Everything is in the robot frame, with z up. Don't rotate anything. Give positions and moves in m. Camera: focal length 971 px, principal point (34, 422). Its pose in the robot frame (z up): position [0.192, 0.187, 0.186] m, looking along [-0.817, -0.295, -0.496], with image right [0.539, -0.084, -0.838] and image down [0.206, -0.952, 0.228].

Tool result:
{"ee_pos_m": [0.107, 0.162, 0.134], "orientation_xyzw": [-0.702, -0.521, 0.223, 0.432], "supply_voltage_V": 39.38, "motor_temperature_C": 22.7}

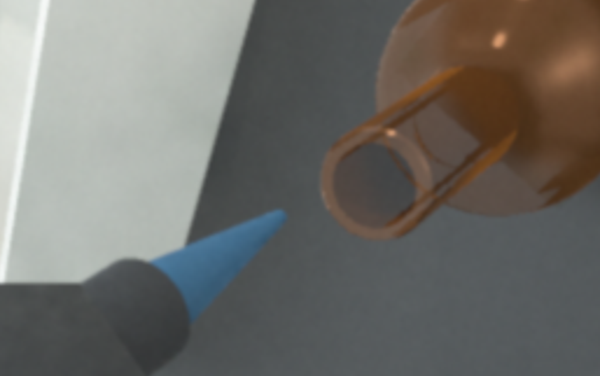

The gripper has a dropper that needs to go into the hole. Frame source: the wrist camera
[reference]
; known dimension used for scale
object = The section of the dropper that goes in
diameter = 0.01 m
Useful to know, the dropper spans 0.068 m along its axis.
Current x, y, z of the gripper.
[0.107, 0.162, 0.134]
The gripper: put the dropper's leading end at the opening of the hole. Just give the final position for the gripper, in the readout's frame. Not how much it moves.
[0.111, 0.165, 0.121]
